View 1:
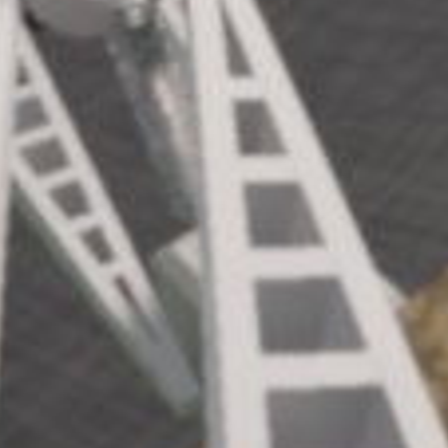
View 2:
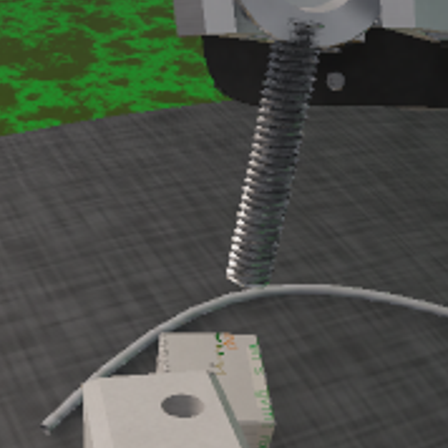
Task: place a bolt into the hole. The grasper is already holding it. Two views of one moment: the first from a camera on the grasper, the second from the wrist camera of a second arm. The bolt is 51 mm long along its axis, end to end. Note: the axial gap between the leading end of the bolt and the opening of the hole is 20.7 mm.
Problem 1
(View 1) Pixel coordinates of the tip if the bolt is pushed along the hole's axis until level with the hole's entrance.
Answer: [211, 307]
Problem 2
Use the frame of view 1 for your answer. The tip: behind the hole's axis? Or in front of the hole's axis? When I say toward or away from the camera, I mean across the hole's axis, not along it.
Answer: in front
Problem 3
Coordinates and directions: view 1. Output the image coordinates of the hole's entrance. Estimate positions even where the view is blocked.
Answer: [269, 290]
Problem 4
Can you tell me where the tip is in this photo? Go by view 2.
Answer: [247, 279]
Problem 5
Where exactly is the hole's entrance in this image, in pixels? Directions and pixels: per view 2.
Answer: [183, 405]
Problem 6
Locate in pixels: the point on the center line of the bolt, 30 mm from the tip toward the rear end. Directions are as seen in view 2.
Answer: [294, 55]
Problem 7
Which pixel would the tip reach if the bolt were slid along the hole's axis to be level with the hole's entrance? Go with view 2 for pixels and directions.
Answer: [236, 412]
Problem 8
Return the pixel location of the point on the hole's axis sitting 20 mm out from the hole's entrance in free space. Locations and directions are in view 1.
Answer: [261, 193]
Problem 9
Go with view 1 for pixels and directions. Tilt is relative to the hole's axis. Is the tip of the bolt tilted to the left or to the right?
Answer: The tip is tilted to the right.
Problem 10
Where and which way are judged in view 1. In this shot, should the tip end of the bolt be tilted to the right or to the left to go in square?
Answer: It should be tilted to the left.
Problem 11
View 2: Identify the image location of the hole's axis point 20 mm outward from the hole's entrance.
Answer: [188, 278]
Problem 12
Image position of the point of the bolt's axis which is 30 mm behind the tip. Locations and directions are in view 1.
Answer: [130, 22]
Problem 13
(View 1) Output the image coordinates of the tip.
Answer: [197, 206]
